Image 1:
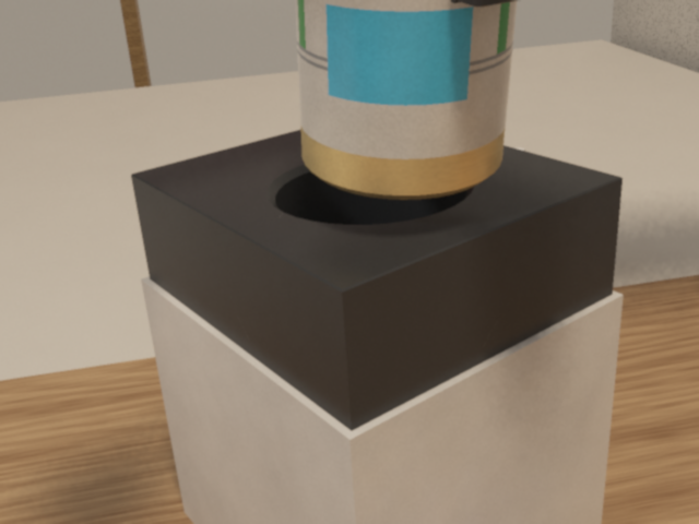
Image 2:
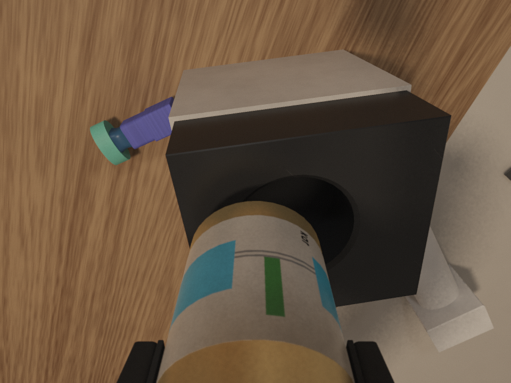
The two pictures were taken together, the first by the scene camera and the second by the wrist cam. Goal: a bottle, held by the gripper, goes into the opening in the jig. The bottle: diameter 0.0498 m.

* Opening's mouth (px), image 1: (370, 184)
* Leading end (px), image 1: (401, 158)
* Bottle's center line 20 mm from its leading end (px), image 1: (403, 81)
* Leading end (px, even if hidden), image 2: (255, 252)
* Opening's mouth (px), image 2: (295, 233)
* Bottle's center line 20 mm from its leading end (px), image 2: (255, 290)
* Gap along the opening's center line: 12.4 mm
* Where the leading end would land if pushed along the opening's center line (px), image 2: (252, 233)
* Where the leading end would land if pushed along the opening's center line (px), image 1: (402, 204)
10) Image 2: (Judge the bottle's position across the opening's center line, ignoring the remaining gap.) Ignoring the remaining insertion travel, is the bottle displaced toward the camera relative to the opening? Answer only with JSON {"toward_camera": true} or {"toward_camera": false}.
{"toward_camera": true}
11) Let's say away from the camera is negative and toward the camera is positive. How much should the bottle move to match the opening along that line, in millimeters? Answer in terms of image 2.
-5.8 mm
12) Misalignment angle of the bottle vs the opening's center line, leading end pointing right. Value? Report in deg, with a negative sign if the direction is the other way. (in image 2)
6
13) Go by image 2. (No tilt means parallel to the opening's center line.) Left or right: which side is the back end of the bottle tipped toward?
Left
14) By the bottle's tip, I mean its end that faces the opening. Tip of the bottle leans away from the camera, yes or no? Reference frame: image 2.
Yes
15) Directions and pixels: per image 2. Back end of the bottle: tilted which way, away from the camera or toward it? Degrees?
Toward the camera, 2°
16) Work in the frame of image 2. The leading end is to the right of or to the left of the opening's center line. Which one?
Left
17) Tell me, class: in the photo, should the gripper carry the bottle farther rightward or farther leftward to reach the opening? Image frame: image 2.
It should carry it farther rightward.
